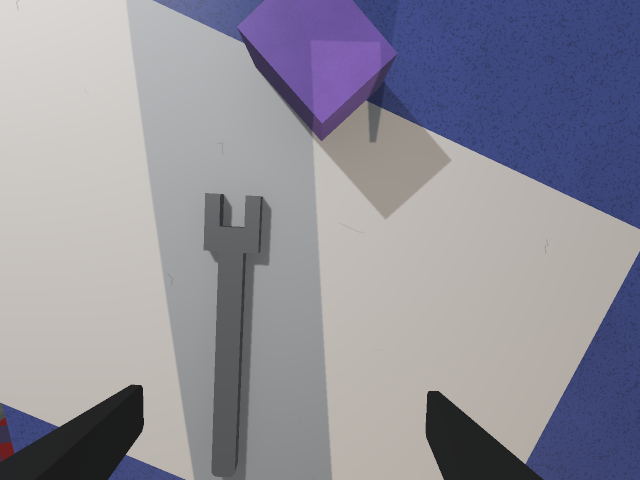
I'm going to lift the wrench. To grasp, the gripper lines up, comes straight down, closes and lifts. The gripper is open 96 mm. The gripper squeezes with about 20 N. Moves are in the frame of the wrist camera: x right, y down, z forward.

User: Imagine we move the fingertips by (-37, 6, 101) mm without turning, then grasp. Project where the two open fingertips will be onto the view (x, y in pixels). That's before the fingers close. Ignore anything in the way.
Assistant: (160, 342) and (318, 345)

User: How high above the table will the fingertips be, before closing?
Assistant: 7 mm

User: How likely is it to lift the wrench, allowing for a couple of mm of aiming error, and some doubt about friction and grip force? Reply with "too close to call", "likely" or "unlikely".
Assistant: too close to call

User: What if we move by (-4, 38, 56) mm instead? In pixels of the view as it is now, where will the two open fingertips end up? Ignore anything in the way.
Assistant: (189, 433) and (386, 437)

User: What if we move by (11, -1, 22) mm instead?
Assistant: (197, 379) and (439, 384)

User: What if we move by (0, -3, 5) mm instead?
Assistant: (149, 391) and (422, 396)

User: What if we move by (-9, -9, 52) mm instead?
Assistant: (177, 339) and (377, 344)
